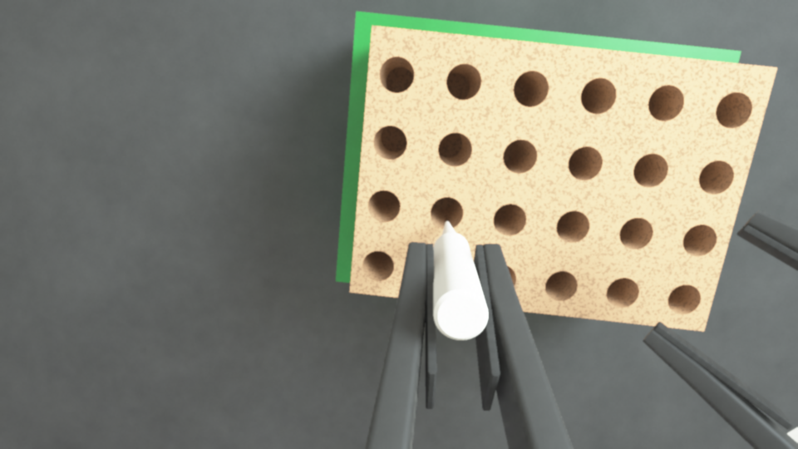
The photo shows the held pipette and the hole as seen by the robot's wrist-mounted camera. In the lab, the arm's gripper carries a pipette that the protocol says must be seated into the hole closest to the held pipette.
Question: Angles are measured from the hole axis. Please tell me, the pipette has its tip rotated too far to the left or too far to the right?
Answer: Too far to the right.
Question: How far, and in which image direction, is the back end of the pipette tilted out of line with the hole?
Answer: 2° to the left
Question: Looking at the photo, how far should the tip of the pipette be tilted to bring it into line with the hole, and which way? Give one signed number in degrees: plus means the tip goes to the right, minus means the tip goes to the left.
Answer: -2°
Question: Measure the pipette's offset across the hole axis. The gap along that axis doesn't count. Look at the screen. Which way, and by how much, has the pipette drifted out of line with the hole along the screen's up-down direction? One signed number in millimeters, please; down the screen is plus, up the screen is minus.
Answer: +4 mm
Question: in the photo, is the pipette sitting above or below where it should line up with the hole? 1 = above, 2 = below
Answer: 2
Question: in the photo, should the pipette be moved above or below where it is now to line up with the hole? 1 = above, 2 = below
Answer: 1
